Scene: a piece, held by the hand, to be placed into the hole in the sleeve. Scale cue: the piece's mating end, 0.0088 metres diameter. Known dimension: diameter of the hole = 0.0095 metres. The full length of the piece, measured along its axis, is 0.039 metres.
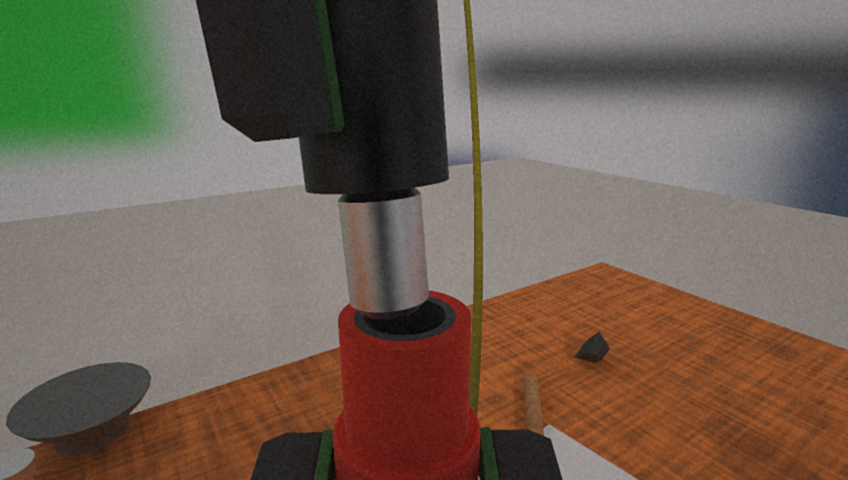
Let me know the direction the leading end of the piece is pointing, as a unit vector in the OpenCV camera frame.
[0.08, 0.97, 0.22]
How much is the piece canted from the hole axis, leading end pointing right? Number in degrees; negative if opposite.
4
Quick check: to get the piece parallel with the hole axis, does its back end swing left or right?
right
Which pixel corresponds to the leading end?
(390, 308)
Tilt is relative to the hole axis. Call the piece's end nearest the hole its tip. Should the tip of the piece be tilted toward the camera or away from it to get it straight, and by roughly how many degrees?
Away from the camera, 6°
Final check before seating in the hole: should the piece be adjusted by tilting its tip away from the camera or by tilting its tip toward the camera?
It should be adjusted by tilting its tip 6° away from the camera.
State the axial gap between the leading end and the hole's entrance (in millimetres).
1.6 mm
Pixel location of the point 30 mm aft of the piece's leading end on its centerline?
(362, 20)
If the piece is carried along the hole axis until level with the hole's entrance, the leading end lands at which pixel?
(391, 321)
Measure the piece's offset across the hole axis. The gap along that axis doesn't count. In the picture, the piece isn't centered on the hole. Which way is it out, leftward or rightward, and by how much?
Leftward, 1.6 mm
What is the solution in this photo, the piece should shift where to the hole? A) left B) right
B
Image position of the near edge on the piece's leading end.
(390, 319)
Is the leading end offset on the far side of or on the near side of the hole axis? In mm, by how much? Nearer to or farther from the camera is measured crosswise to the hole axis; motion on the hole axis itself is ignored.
near side, 1.4 mm
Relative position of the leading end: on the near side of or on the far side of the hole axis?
near side
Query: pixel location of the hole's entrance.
(404, 315)
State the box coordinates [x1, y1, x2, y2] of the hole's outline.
[363, 297, 445, 335]
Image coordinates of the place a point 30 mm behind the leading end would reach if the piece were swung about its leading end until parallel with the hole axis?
(382, 14)
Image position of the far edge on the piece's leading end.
(391, 299)
